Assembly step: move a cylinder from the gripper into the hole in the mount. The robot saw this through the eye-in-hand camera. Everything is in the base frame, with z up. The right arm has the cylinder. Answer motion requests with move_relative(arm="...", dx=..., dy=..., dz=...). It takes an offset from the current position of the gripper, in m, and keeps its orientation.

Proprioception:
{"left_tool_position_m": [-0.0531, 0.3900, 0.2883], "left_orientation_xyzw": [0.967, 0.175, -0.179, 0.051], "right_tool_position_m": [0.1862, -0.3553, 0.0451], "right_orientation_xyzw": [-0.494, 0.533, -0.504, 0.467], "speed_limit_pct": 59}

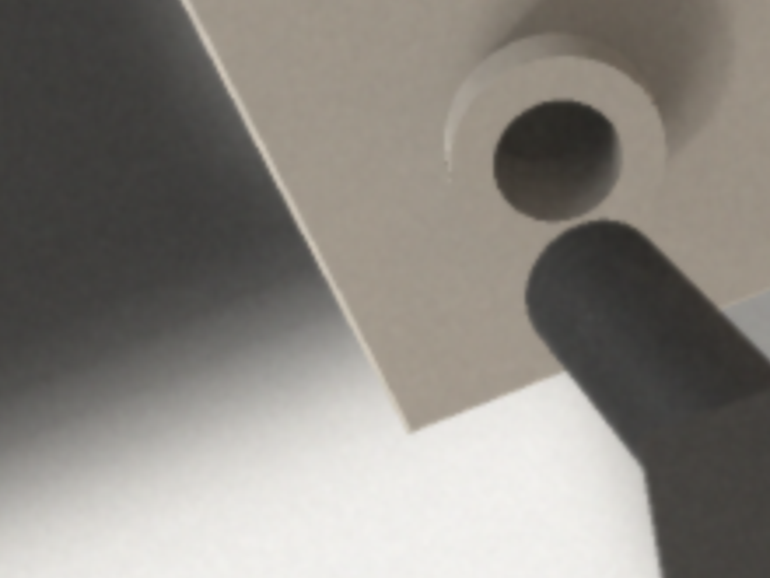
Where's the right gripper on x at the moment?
0.1862
